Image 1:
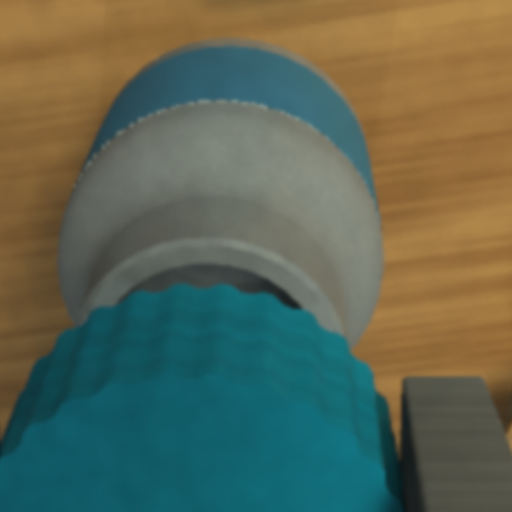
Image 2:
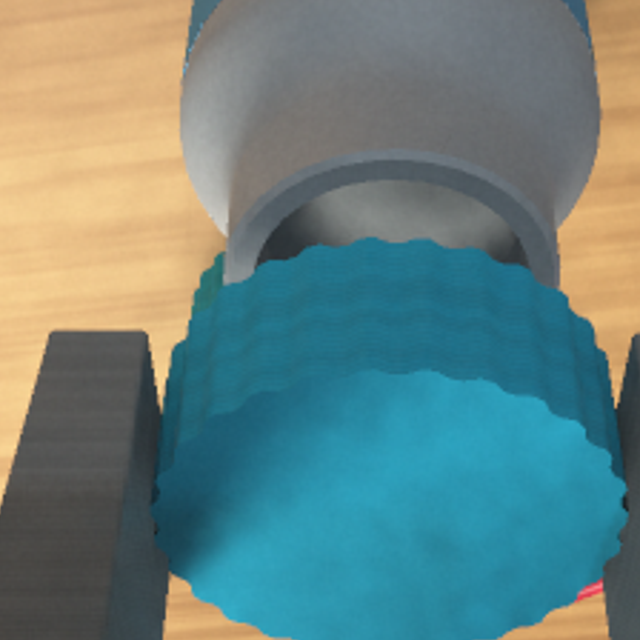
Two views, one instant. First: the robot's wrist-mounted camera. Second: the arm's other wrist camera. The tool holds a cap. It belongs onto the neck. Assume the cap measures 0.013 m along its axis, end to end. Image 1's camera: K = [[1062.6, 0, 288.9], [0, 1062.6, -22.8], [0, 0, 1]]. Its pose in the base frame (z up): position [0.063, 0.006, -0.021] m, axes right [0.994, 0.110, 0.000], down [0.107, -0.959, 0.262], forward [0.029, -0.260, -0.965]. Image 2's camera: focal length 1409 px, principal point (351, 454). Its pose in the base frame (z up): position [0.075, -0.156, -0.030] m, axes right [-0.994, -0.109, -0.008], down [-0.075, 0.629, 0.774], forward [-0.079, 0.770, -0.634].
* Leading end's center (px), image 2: (387, 403)
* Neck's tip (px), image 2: (391, 288)
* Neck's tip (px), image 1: (208, 365)
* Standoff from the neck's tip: 14 mm
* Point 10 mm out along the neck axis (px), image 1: (201, 426)
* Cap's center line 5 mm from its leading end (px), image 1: (199, 491)
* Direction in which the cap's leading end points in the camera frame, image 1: [0.00, -0.26, 0.97]
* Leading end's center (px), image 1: (203, 454)
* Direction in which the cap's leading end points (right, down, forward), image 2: [0.01, -0.77, 0.63]
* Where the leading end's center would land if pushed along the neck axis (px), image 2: (386, 288)
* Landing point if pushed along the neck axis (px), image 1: (213, 366)
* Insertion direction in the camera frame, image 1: [0.00, -0.26, 0.97]
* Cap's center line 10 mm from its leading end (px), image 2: (388, 496)
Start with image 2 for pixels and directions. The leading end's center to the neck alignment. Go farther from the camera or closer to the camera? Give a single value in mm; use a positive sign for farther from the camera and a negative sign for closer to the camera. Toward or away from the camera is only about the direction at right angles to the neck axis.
0
